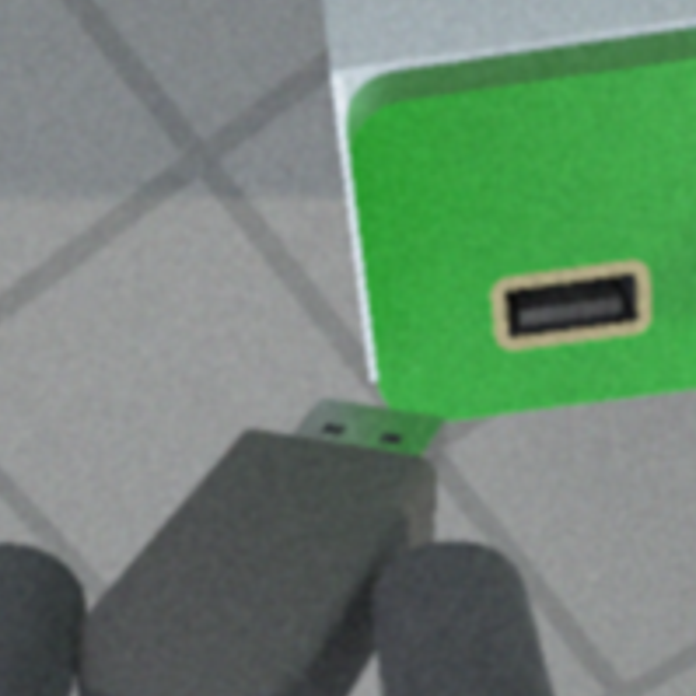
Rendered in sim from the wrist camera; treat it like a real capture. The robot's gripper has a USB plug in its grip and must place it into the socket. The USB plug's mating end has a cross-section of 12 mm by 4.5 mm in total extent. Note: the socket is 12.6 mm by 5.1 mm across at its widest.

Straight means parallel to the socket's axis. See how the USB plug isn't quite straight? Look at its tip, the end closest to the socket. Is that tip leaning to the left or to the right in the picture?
Right

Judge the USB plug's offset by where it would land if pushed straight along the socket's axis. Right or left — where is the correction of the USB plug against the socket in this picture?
Right

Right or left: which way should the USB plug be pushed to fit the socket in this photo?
It should be pushed to the right.

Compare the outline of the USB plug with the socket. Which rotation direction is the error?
Clockwise

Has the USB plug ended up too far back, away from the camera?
Yes

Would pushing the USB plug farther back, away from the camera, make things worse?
Yes
